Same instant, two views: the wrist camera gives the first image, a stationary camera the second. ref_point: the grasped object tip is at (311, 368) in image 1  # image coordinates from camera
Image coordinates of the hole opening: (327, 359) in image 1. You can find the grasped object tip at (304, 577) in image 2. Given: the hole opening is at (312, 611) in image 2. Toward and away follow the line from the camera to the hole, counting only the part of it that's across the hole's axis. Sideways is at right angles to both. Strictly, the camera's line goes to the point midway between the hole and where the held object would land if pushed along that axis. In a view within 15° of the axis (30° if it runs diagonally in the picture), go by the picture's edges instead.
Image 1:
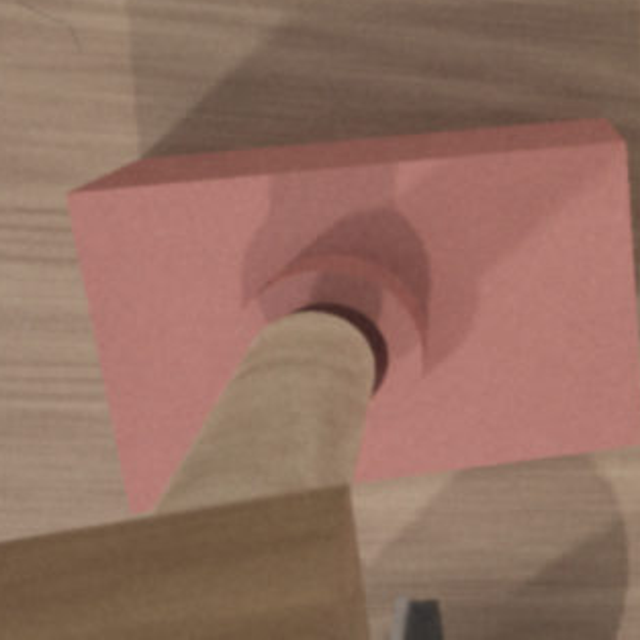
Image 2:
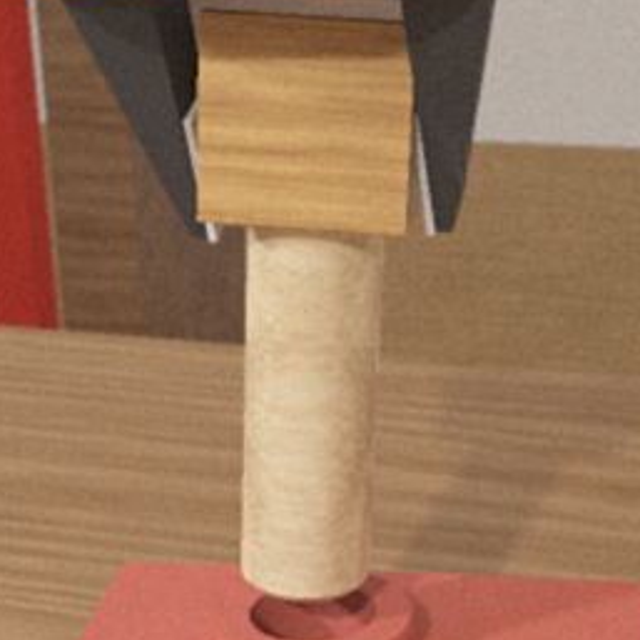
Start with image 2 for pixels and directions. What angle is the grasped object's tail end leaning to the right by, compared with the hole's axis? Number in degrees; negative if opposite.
4
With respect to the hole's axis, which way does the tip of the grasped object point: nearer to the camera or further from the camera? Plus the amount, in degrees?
Nearer, 1°
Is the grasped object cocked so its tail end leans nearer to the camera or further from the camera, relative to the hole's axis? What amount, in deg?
Further, 1°
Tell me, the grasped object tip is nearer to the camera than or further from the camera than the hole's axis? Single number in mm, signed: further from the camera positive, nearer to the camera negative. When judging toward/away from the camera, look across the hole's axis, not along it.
2
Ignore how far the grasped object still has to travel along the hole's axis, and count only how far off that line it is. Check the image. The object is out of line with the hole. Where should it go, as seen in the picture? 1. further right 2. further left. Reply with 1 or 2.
1
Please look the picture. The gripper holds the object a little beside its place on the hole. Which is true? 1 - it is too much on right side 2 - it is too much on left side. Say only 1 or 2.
2
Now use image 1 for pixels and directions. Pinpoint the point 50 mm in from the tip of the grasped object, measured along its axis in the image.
(243, 544)
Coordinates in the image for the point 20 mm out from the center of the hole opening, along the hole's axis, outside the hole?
(302, 414)
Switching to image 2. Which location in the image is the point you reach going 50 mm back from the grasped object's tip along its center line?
(313, 310)
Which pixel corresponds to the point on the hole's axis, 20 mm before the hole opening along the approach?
(308, 510)
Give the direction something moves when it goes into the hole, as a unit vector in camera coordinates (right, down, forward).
[0.02, 0.93, 0.36]
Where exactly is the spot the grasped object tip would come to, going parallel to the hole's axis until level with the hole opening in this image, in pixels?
(306, 607)
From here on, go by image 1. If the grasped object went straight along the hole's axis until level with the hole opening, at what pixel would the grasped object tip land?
(318, 353)
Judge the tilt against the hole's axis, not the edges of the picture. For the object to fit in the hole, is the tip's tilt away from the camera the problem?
Yes
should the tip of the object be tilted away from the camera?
no
